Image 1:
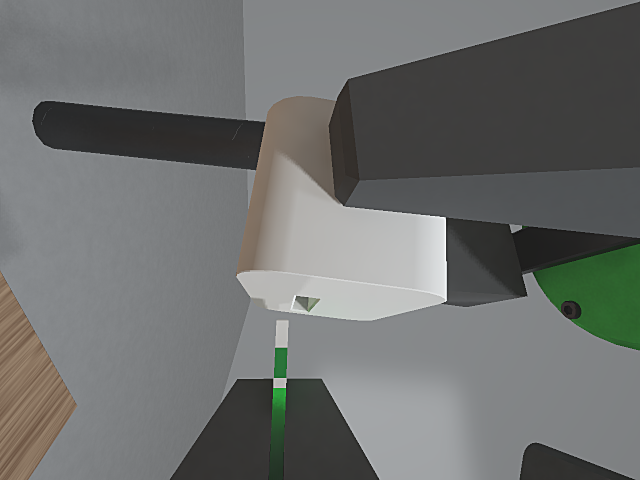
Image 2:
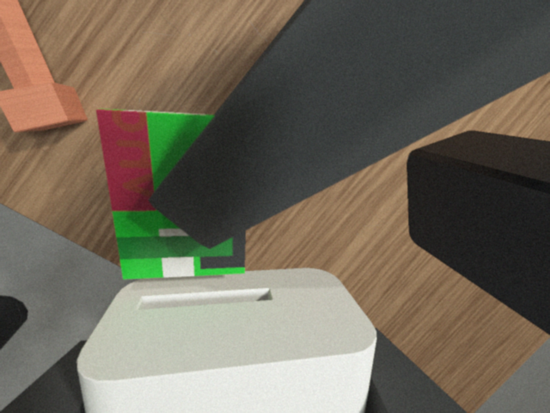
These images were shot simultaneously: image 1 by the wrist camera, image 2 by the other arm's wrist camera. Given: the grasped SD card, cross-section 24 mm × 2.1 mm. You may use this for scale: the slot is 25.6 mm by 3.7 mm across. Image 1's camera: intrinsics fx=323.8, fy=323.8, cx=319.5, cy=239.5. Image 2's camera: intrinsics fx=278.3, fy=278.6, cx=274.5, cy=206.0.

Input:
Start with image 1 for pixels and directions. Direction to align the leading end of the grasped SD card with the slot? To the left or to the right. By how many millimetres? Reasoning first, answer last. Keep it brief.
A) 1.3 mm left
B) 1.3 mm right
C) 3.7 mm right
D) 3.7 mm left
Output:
Leading end at (282, 323), slot at (302, 305)
Gap along the axis ≈ 3.8 mm
Pushed straight in, it lands at (284, 305)
Its miss has a component of 17.6 px to the left
Scale that way ≈ 4.8 px/mm
Offset = 17.6 / 4.8 = 3.7 mm
=> C
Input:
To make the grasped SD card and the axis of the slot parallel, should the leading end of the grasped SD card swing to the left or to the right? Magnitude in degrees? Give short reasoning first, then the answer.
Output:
Leading end at (282, 323)
20 mm back along its center line: (277, 431)
If it were straight, that would be at (267, 430)
The difference has a component of 10.8 px to the right
At about 5.23 px/mm, that's 10.8 / 5.23 = 2.1 mm
Its back end leans asin(2.1 / 20) = 6° that way, so its leading end points to the left
=> Right, 6 degrees
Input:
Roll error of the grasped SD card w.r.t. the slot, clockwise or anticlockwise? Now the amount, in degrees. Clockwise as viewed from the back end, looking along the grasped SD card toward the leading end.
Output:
0 degrees
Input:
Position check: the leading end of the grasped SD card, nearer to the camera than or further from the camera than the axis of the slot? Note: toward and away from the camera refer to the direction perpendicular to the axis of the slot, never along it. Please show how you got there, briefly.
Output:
Image 1: leading end at (282, 323), slot at (302, 305)
Image 2: leading end at (186, 273), slot at (207, 298)
Let g be the gap along the axis, d the offset away from image 1's camera, and s the offset to the right in image 1
s ≈ -3.7 mm
In image 1 it looks 4.2 mm out along the axis: 0.99 g + 0.11 d = 4.2
In image 2 it looks -4.0 mm across the axis (right is positive): -1.0 d - 0.05 s = -4.0
Solving: g = 3.8 mm, d = 4.2 mm
=> Further
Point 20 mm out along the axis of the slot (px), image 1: (288, 415)
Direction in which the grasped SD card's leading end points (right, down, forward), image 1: [0.01, -0.95, 0.31]
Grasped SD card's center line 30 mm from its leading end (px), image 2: (177, 125)
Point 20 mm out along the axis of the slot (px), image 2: (204, 203)
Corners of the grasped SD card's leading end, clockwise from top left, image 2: (126, 273), (244, 268), (244, 274), (123, 279)
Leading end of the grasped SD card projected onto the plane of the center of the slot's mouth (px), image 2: (187, 289)
